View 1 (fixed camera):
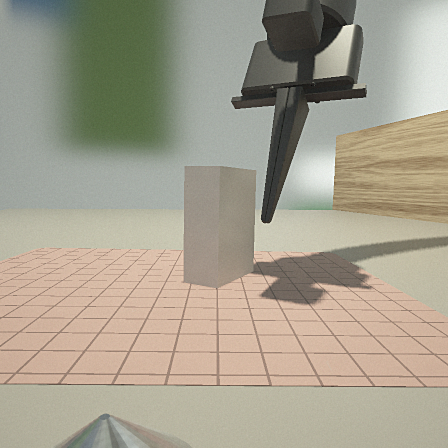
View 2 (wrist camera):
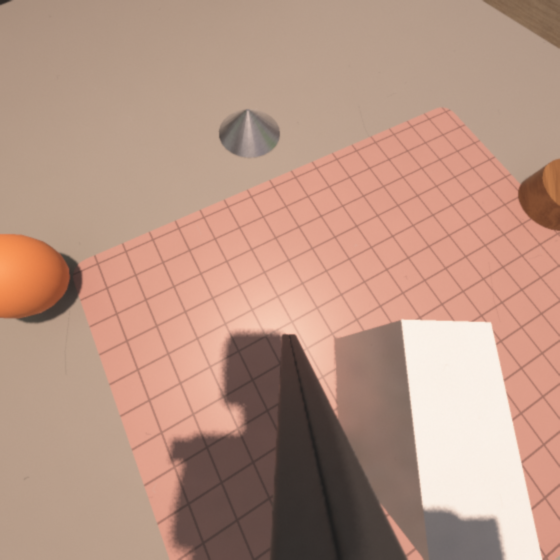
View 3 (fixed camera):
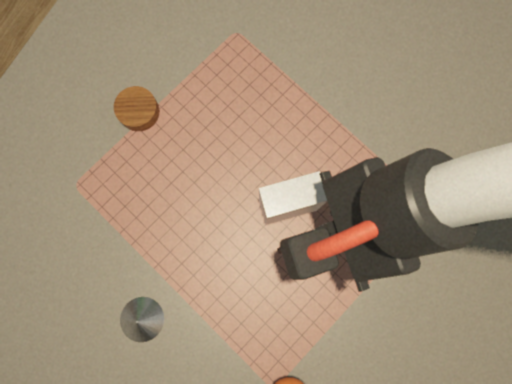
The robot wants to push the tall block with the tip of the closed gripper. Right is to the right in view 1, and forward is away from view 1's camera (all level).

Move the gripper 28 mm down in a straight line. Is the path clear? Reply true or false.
true
